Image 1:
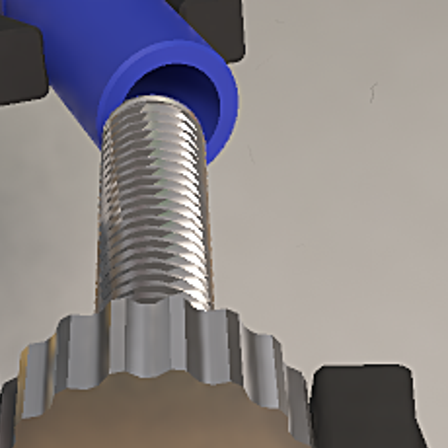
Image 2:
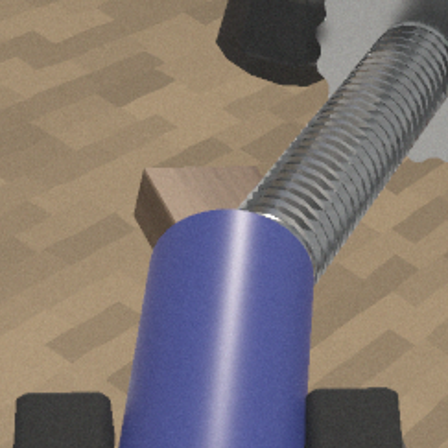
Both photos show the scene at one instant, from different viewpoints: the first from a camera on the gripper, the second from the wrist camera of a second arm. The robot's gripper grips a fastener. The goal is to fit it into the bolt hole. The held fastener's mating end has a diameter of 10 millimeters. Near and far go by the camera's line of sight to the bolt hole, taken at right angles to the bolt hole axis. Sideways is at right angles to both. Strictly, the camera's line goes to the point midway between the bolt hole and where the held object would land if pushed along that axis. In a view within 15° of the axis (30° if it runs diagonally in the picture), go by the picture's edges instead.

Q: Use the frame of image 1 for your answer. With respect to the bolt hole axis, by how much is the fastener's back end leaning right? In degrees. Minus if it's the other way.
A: -19
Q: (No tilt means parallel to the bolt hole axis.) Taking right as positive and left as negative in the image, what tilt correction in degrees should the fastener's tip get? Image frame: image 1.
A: -19°
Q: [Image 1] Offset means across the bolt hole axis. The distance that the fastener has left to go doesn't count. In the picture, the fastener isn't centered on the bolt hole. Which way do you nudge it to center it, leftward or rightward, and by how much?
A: Rightward, 2.6 mm
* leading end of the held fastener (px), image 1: x=153, y=139
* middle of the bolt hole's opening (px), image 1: x=170, y=116
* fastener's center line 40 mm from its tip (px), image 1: x=155, y=408
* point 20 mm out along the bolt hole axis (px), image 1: x=251, y=209
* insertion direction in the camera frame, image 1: [-0.39, -0.60, 0.70]
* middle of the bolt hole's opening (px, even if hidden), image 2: x=231, y=273
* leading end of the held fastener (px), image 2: x=263, y=263
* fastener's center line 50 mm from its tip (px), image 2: x=440, y=32
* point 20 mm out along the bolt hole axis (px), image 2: x=246, y=140
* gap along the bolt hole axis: 2.6 mm
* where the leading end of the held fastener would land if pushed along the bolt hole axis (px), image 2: x=262, y=281
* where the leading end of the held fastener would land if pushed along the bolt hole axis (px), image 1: x=143, y=128
